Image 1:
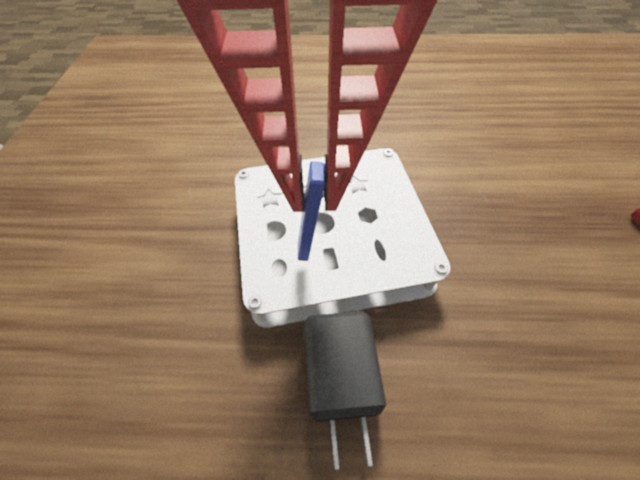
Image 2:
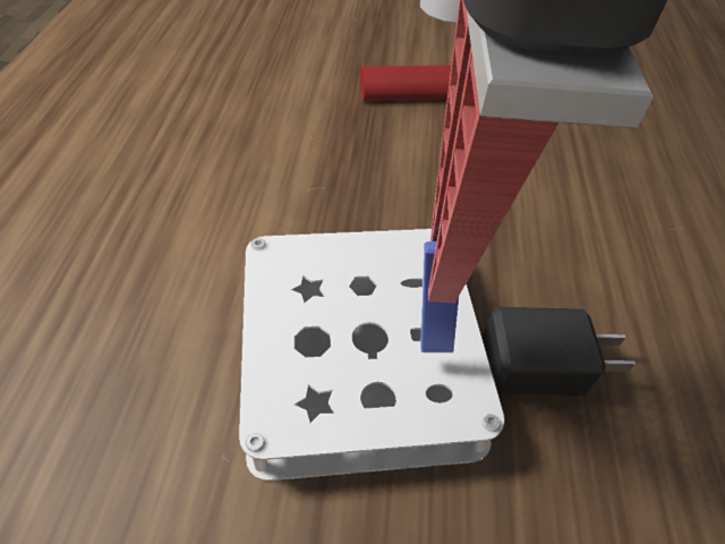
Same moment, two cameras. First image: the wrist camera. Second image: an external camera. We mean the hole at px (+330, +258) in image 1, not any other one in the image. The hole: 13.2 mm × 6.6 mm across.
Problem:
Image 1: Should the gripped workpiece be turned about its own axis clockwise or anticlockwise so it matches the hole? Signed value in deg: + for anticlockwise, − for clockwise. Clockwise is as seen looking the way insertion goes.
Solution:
9
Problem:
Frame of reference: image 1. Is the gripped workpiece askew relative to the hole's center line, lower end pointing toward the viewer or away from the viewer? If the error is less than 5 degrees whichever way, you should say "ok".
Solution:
toward
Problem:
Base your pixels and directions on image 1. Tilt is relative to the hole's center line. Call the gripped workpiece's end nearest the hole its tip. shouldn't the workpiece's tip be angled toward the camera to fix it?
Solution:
no
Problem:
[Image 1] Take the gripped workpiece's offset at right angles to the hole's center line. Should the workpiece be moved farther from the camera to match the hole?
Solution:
Yes
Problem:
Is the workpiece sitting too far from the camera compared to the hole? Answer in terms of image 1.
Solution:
No
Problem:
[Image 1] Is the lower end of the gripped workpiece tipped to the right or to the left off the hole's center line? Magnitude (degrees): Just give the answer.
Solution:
left, 9 degrees
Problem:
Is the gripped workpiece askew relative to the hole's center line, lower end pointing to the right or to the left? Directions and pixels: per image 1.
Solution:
left
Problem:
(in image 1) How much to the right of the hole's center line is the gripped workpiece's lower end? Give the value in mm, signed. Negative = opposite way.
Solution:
-14
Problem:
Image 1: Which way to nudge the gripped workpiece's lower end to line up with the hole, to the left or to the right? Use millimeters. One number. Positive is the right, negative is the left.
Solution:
14
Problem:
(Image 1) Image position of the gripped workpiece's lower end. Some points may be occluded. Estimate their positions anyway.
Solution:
(302, 251)
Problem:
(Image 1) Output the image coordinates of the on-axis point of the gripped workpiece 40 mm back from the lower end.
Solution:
(314, 189)
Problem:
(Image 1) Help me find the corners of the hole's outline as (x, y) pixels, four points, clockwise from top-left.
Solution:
(321, 248), (334, 246), (339, 268), (326, 271)
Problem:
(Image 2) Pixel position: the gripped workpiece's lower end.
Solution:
(436, 348)
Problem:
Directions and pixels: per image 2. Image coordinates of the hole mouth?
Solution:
(426, 334)
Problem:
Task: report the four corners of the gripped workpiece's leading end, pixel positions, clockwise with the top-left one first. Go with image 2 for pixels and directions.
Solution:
(422, 344), (450, 344), (451, 352), (422, 352)
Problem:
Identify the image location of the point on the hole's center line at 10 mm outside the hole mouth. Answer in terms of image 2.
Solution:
(430, 319)
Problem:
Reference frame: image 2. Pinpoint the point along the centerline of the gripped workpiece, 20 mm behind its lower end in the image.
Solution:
(439, 310)
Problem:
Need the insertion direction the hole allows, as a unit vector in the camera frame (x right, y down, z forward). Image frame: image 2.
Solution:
[-0.05, 0.63, 0.77]
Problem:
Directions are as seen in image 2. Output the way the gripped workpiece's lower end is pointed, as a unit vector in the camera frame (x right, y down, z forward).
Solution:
[0.05, 0.75, 0.66]
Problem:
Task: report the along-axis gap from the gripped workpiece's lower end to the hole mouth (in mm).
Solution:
11 mm
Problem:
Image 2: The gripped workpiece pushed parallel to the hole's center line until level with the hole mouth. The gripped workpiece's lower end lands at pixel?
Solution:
(432, 364)
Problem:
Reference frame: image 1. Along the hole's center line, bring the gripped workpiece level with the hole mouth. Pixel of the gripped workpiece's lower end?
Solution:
(303, 262)
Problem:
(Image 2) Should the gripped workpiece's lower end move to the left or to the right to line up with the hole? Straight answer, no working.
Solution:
left
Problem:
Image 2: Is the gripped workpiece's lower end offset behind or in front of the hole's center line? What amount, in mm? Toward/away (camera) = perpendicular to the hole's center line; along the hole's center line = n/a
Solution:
in front, 13 mm
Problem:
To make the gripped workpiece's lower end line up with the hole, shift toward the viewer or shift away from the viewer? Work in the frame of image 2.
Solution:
away
